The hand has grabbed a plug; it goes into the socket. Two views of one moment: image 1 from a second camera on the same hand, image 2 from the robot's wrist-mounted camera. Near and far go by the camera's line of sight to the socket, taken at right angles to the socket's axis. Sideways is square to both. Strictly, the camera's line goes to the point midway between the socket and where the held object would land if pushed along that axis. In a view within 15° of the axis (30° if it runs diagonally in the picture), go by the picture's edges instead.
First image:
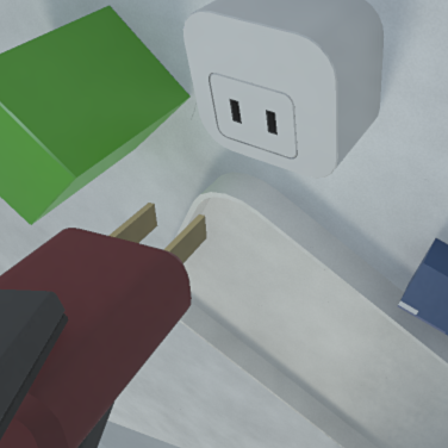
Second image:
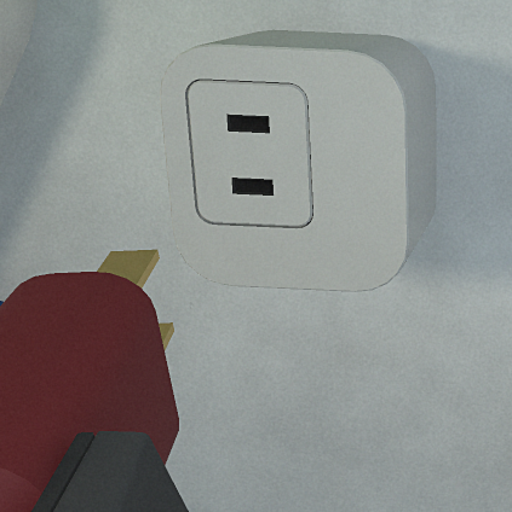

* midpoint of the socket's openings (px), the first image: (253,116)
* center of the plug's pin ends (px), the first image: (178,219)
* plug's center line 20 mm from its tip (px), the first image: (120,274)
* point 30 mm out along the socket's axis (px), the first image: (185,175)
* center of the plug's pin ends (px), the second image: (144,290)
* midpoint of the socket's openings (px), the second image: (250,155)
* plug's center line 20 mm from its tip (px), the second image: (94,376)
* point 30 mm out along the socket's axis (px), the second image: (175,199)
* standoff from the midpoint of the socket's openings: 43.6 mm
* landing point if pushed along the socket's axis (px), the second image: (260,204)
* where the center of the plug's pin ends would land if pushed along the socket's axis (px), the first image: (281,122)
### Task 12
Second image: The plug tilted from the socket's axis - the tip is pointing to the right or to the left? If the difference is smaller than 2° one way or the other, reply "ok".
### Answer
left
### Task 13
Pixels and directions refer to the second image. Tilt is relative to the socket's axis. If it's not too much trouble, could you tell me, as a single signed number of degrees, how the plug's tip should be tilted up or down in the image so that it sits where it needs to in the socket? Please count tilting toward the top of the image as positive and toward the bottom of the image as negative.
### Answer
-10°
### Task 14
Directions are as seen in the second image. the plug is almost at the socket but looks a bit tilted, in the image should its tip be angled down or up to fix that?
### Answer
its tip should be angled down.
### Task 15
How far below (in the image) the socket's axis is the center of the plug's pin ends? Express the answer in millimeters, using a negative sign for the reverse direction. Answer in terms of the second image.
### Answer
10.0
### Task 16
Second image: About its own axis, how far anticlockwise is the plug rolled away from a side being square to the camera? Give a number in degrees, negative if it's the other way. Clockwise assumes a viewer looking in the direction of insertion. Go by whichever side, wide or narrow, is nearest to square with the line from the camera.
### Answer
33
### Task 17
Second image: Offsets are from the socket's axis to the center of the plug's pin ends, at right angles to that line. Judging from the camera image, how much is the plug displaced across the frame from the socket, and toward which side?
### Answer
0.8 mm toward the right
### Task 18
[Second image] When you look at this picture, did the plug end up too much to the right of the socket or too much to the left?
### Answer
right
